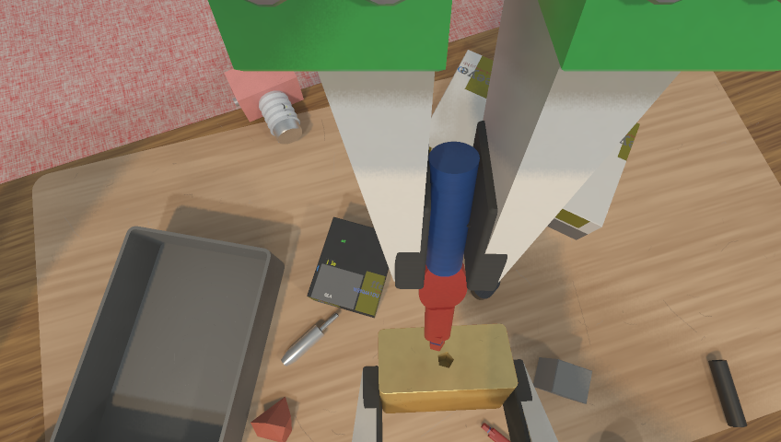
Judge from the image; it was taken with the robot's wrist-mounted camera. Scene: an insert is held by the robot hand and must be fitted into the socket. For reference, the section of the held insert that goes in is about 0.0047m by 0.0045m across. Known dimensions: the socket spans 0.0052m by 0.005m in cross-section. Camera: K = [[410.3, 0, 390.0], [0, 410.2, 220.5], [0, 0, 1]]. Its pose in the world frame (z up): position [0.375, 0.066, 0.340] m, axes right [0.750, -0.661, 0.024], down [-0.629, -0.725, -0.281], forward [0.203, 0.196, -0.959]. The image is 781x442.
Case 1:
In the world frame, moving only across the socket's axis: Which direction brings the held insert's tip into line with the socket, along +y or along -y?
-y
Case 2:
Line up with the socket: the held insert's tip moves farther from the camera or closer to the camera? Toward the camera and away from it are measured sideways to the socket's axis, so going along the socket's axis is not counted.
closer
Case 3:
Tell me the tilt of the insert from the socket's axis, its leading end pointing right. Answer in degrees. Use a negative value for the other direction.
2
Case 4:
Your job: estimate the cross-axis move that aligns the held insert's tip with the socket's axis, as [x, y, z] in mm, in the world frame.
[1.0, -3.7, 1.0]
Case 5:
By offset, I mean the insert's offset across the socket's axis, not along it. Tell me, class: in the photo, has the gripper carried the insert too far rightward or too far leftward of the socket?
It has carried it too far leftward.
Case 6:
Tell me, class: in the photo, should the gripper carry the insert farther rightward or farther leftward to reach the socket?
It should carry it farther rightward.
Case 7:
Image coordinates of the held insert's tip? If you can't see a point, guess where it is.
(436, 344)
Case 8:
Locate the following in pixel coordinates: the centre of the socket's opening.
(445, 359)
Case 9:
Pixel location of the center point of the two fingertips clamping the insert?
(443, 247)
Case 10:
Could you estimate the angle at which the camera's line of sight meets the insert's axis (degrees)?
21 degrees
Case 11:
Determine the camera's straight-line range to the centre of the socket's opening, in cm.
13.7 cm
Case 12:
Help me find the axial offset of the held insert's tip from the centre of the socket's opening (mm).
7.4 mm
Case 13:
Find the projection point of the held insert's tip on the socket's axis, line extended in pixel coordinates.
(447, 351)
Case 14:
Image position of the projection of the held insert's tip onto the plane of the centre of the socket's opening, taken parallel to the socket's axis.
(434, 352)
